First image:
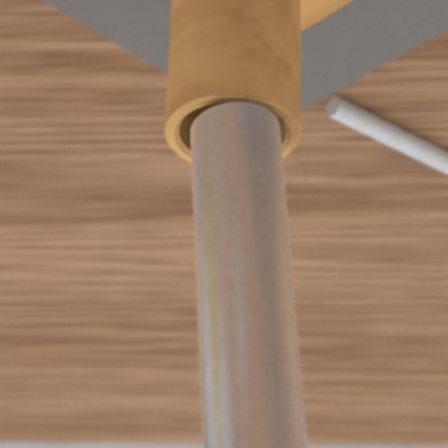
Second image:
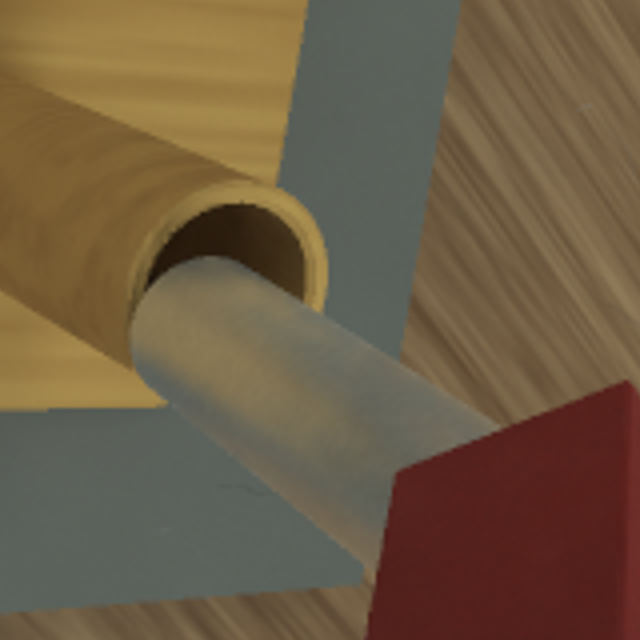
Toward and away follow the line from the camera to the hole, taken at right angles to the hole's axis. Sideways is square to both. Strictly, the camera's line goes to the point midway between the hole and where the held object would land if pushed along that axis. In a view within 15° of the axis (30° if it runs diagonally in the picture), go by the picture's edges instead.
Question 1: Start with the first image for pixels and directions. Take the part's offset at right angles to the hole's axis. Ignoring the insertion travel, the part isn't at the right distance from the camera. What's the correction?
Move it farther from the camera.
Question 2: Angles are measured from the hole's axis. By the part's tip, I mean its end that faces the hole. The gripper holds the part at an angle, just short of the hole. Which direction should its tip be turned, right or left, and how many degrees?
Right, 4 degrees
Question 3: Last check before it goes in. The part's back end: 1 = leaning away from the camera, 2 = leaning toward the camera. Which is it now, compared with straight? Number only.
2
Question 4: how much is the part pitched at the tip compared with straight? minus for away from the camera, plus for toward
-5°
